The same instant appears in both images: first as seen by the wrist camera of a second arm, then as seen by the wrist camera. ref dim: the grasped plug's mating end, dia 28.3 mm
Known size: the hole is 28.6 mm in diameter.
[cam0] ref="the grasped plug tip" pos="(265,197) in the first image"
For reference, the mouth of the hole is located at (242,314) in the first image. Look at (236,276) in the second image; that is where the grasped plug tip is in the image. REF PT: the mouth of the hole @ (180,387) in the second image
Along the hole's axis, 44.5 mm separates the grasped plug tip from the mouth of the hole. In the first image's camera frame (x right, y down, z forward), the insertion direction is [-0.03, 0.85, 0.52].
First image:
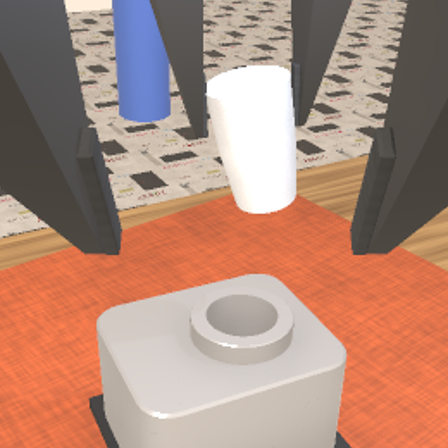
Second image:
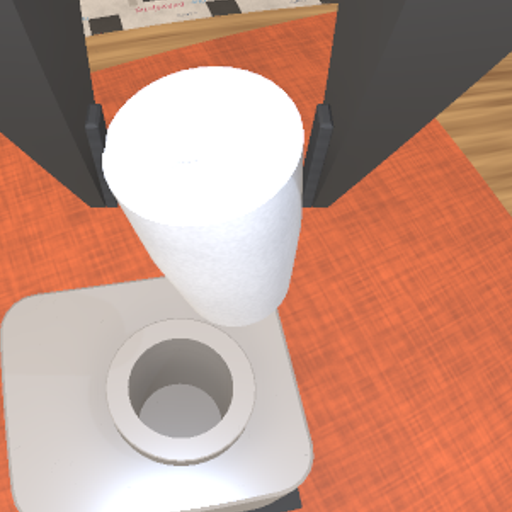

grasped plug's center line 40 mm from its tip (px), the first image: (249,98)
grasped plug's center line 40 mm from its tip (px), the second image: (206,162)
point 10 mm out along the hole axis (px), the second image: (180,376)
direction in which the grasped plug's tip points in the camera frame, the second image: [0.15, 0.52, 0.84]
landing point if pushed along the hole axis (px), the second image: (221,347)
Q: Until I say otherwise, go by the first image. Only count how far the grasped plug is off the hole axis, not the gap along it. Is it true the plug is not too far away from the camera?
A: No
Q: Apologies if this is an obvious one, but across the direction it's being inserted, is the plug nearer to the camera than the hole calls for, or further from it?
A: further
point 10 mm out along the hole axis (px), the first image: (242,293)
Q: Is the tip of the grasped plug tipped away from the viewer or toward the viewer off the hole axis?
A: away
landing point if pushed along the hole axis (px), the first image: (260,295)
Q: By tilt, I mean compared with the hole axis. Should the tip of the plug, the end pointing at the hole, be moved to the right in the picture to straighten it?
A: No
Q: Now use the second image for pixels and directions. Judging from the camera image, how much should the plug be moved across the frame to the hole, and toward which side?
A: 10 mm toward the left
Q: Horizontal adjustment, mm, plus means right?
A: -10 mm
